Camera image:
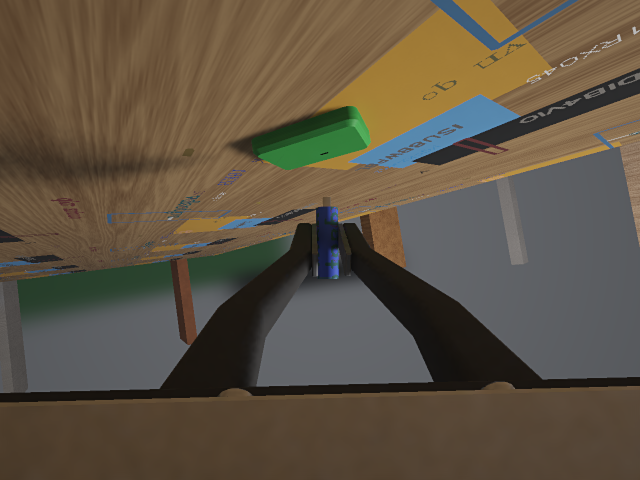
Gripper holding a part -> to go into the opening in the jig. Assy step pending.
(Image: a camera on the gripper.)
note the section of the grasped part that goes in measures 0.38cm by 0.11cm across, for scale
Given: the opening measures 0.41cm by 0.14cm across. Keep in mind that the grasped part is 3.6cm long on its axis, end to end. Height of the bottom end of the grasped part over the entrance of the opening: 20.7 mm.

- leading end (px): (326, 197)
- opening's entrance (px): (324, 153)
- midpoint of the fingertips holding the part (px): (326, 232)
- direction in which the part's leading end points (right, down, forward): [-0.01, -1.00, 0.08]
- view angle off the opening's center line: 70°
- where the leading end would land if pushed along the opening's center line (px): (319, 151)
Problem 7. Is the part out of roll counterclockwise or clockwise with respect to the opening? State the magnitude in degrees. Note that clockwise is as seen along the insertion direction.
Hard to tell from this view: somewhere between 70° clockwise and 14° clockwise. I'd look again from closer, or from another side.
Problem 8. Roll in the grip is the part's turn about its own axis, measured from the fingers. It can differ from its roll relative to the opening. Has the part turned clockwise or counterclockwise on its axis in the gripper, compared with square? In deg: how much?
Can't tell exactly from this view: somewhere between 40° clockwise and 16° counterclockwise. A closer look or another angle would help.
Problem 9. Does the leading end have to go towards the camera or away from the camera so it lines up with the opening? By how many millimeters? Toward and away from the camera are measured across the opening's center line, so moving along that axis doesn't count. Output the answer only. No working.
away, 3.2 mm
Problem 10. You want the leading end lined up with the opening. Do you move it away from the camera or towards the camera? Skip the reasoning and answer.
away
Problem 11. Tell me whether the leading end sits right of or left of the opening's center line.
left
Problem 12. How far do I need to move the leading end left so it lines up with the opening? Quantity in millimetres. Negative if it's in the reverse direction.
-1.8
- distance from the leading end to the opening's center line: 3.7 mm
